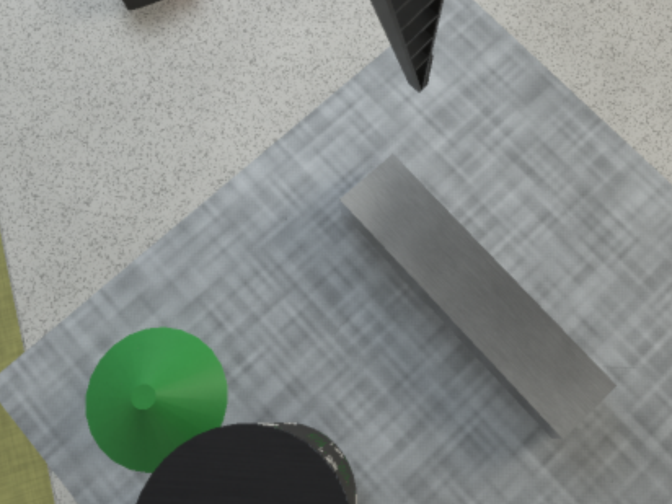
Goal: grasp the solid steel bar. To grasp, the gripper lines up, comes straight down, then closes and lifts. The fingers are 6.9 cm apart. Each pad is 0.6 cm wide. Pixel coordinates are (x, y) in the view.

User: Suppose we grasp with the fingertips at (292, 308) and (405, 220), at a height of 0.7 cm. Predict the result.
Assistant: A finger hits the solid steel bar on the way in.
